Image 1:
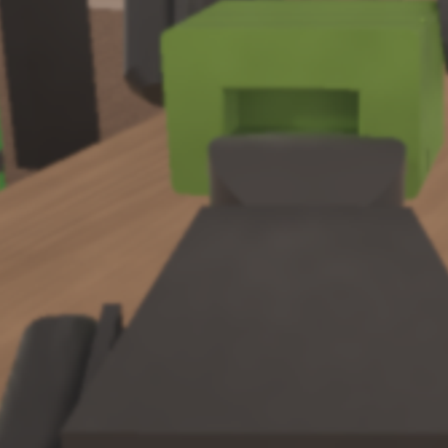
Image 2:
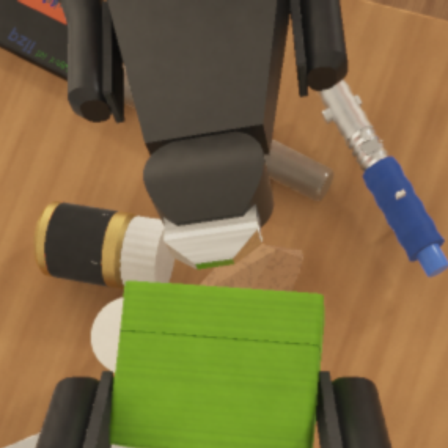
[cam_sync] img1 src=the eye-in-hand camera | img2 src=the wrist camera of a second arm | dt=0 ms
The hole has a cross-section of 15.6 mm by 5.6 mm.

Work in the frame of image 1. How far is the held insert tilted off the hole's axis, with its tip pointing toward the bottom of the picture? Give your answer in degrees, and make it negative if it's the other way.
-12.9
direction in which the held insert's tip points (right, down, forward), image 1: [-0.01, -0.54, 0.84]
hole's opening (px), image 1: [290, 115]
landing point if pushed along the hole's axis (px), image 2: [211, 302]
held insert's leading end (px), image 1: [308, 140]
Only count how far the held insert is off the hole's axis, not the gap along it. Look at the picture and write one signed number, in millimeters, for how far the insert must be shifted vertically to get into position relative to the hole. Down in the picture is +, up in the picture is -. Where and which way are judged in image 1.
-1.4 mm
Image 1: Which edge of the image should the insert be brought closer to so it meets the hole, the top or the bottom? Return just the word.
top
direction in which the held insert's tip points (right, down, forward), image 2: [0.06, 0.94, -0.34]
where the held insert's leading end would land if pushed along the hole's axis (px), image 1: [319, 128]
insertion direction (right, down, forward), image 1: [0.18, -0.34, 0.92]
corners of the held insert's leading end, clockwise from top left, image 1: [280, 132], [336, 132], [336, 149], [280, 148]
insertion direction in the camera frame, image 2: [-0.10, 0.99, -0.10]
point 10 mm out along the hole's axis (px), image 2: [236, 239]
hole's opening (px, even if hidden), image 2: [229, 301]
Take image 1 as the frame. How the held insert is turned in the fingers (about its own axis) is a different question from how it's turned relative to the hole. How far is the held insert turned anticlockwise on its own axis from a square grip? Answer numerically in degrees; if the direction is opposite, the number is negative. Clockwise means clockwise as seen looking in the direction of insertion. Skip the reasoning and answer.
-2.0
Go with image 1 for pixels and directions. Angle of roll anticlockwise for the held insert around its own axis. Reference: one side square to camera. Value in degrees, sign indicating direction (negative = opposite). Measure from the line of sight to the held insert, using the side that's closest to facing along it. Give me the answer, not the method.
0.7
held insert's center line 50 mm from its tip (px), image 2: [200, 17]
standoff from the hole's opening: 6.2 mm
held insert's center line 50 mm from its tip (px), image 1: [303, 424]
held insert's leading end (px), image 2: [214, 264]
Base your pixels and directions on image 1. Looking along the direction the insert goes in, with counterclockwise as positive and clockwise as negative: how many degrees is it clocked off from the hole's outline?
-3.5°
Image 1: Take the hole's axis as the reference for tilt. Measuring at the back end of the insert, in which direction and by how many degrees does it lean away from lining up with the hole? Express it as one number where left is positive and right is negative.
-10.7°
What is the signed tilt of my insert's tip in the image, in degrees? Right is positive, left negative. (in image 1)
-10.7°
